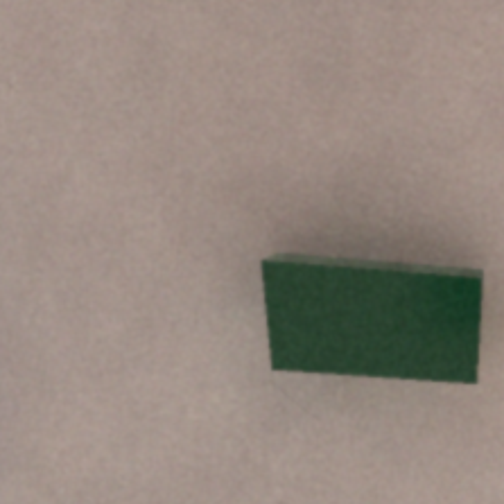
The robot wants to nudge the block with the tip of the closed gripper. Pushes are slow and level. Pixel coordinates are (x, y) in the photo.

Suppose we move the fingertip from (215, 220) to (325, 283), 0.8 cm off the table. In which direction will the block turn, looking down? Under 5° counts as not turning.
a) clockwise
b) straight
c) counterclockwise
b
